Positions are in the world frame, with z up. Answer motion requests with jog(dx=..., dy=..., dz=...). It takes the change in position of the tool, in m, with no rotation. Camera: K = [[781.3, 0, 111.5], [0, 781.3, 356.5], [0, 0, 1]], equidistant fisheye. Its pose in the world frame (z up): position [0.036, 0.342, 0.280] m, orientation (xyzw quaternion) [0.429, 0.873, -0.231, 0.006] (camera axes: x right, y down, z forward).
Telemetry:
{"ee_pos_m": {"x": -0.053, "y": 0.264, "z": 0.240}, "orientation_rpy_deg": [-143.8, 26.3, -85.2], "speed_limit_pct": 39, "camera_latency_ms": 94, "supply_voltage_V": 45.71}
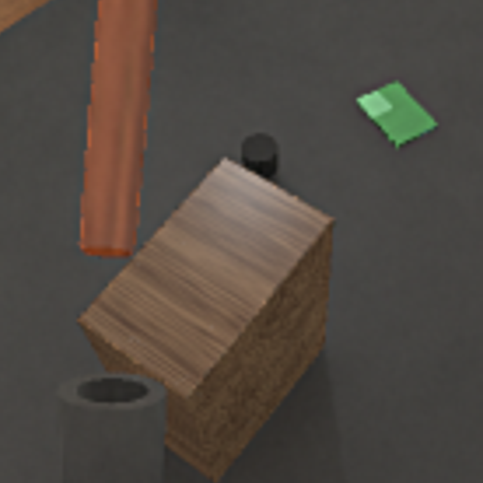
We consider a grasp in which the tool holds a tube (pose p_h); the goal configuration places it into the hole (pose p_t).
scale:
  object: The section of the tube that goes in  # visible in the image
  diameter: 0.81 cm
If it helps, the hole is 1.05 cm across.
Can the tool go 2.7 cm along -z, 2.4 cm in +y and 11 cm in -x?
jog(dx=-0.110, dy=0.024, dz=-0.027)
